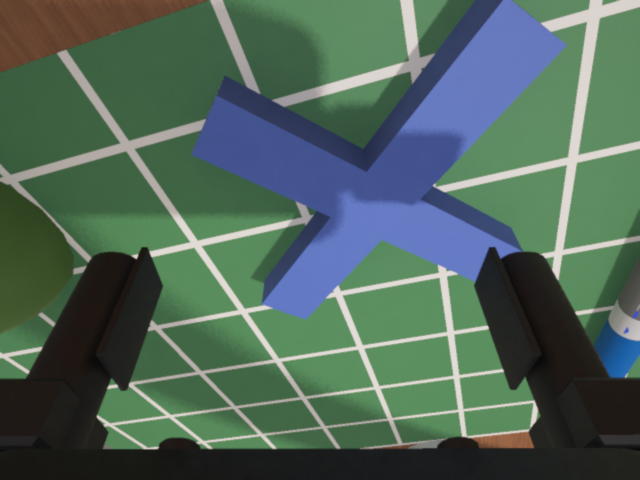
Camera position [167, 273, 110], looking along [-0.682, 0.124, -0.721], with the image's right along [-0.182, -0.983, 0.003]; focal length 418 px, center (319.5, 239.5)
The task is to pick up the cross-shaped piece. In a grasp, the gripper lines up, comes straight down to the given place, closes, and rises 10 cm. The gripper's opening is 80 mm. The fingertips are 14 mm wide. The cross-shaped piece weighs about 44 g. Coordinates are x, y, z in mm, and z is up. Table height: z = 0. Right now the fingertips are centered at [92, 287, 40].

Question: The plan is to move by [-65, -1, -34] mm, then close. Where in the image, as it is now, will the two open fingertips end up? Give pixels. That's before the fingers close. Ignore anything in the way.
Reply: [252, 311] and [447, 311]

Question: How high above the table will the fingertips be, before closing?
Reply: 7 mm

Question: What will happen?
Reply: A finger catches its edge, and pushes it aside.

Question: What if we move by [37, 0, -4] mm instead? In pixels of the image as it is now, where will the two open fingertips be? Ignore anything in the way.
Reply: [77, 126] and [490, 126]

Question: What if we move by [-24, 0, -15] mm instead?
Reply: [204, 284] and [461, 283]

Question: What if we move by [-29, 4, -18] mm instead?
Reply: [200, 285] and [444, 285]
